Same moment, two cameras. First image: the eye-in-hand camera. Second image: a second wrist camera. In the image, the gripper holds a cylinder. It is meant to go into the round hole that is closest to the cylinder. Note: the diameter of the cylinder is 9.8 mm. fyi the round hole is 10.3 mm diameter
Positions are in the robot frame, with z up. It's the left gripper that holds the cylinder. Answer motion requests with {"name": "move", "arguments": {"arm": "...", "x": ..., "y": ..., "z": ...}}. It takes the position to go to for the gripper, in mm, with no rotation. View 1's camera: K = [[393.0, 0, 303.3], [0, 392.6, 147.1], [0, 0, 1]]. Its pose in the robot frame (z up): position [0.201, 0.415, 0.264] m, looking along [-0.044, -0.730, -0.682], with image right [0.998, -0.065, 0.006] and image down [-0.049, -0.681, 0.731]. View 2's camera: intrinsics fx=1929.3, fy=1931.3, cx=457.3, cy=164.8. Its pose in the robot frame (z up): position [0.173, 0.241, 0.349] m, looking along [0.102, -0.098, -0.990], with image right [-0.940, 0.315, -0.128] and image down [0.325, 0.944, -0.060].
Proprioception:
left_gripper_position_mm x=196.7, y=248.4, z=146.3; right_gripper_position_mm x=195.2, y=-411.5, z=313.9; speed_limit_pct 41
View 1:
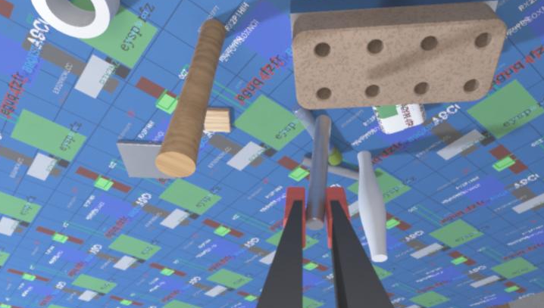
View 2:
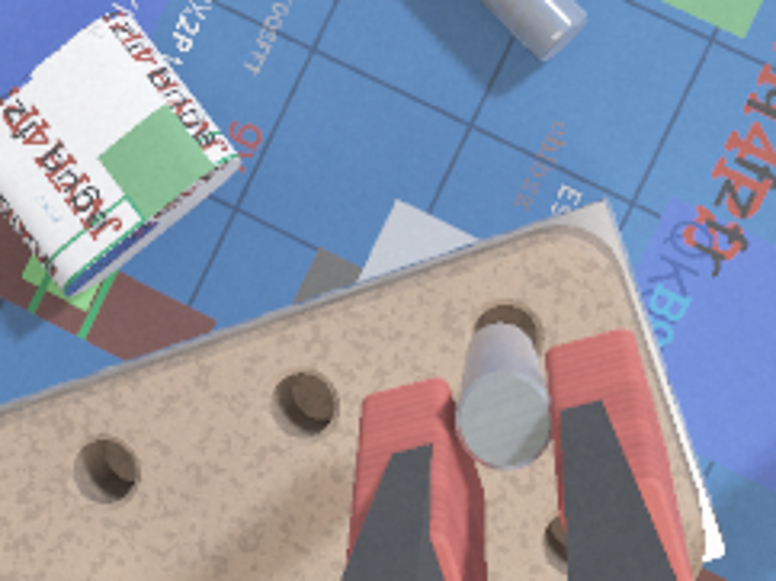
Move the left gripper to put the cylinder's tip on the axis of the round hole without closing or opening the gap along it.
{"name": "move", "arguments": {"arm": "left", "x": 198.5, "y": 248.4, "z": 146.3}}
